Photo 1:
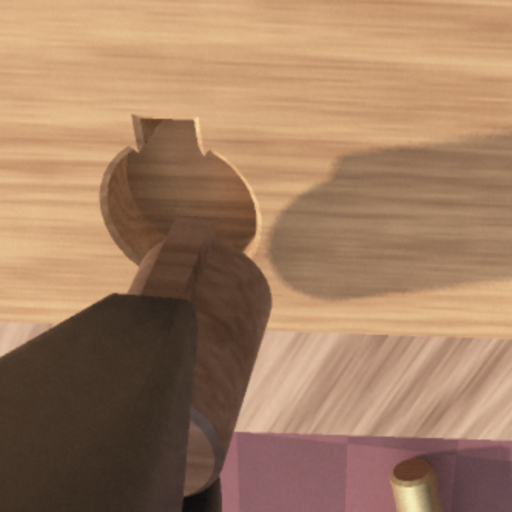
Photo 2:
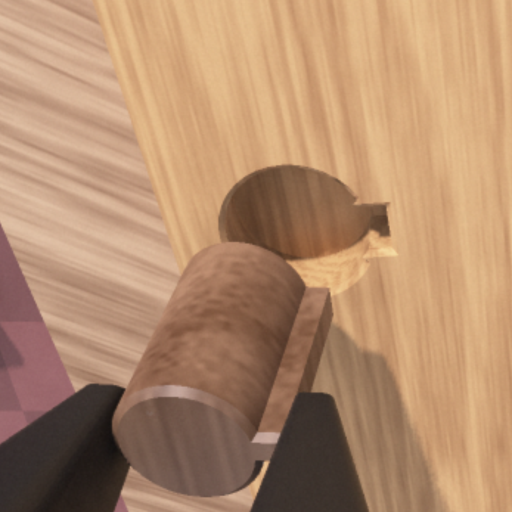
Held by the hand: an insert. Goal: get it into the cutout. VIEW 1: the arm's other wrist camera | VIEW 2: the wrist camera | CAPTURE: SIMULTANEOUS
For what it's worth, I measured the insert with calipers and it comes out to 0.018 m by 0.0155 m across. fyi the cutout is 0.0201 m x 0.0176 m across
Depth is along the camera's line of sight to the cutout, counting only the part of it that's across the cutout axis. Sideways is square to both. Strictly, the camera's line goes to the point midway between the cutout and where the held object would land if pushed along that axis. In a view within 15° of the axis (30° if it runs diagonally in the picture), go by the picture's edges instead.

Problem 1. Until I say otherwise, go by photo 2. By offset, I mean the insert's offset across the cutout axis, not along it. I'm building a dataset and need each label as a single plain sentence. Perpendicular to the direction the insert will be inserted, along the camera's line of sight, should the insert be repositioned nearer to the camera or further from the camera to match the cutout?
It should be repositioned nearer to the camera.

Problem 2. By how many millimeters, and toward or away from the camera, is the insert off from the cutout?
5.6 mm away from the camera.

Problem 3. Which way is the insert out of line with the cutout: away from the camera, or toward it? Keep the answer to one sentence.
It is out of line away from the camera.

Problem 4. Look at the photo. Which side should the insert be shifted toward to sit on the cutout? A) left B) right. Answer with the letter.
B

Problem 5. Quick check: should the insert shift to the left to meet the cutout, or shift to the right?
It should shift to the right.

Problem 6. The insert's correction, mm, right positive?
4.5 mm

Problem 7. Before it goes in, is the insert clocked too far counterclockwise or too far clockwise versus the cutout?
clockwise

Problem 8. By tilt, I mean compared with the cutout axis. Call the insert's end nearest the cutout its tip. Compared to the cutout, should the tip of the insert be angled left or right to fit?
Left.

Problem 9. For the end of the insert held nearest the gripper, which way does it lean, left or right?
left
